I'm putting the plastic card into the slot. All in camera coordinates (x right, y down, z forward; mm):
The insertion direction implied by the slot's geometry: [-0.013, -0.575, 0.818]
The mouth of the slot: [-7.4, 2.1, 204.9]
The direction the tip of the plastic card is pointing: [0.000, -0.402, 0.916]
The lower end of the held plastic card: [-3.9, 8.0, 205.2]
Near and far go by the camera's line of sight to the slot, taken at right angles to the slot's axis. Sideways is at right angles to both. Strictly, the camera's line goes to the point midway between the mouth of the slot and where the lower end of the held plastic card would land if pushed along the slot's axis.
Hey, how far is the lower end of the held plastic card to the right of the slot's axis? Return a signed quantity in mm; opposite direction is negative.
3.6
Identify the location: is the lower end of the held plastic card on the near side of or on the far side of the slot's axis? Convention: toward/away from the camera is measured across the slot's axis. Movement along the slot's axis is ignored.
far side
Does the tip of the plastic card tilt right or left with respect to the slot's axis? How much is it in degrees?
1° right
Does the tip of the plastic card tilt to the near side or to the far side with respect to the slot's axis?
far side
